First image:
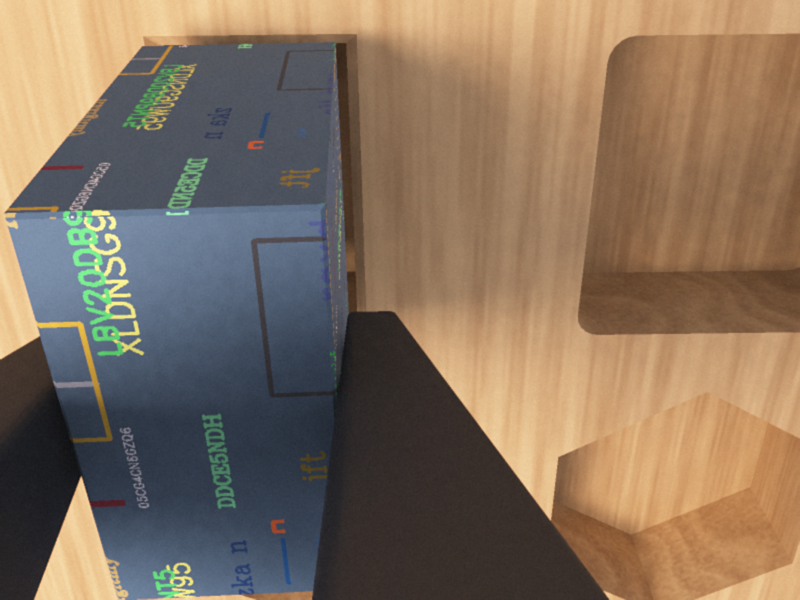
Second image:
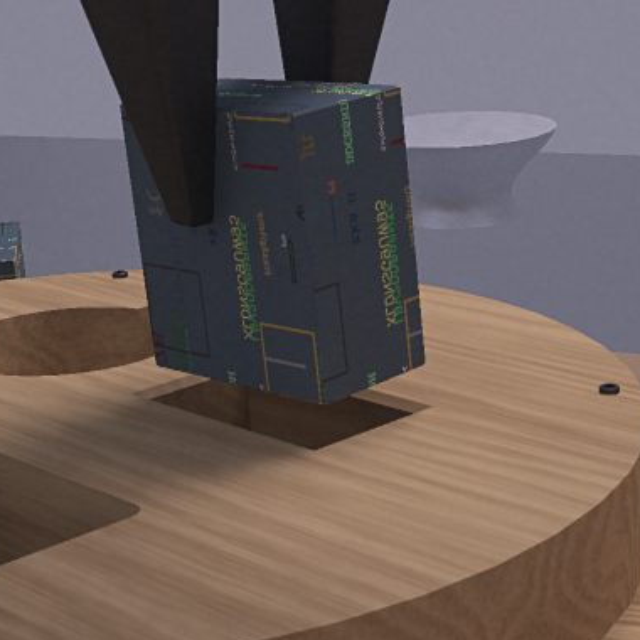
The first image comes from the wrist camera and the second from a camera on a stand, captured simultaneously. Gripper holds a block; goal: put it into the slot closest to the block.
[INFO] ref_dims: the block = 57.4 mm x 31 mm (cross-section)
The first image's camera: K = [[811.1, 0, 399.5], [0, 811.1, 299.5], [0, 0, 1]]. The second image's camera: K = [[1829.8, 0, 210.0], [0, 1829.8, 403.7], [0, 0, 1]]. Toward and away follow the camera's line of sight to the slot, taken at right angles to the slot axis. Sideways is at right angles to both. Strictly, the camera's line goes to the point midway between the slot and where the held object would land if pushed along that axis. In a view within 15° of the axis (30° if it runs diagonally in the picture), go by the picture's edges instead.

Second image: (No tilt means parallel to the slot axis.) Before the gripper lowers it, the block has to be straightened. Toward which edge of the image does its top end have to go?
Right
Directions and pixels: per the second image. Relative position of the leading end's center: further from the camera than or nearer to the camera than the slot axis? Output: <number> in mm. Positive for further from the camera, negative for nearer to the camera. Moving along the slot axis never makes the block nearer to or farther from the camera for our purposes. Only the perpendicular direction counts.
-2.7
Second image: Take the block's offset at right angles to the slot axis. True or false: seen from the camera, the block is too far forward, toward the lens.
True
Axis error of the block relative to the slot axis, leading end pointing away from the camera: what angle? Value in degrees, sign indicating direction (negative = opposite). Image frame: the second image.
0
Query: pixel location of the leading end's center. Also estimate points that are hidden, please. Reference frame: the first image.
(257, 204)
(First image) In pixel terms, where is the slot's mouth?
(266, 204)
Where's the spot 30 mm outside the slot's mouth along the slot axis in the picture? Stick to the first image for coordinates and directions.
(241, 278)
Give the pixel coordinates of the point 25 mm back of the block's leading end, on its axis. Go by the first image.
(241, 273)
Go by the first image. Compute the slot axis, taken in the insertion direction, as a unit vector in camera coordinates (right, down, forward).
[-0.01, -0.50, 0.87]
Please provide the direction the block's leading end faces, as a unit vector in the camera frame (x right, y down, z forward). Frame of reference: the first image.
[-0.05, -0.53, 0.85]
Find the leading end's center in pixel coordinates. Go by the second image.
(287, 366)
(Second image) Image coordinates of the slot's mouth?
(277, 399)
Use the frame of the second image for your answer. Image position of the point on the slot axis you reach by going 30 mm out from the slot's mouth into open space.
(270, 274)
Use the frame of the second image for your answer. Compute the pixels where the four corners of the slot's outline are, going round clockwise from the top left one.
(142, 393), (245, 360), (421, 406), (314, 446)
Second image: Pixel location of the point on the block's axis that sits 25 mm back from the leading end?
(274, 260)
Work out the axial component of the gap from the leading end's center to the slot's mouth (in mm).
8.9
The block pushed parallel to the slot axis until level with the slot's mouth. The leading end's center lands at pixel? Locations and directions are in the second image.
(289, 402)
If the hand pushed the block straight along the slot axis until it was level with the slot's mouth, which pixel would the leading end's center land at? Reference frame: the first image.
(264, 185)
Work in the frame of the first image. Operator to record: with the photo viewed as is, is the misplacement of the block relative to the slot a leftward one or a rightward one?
Leftward
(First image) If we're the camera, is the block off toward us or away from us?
toward us
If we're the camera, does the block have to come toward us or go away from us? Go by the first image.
away from us
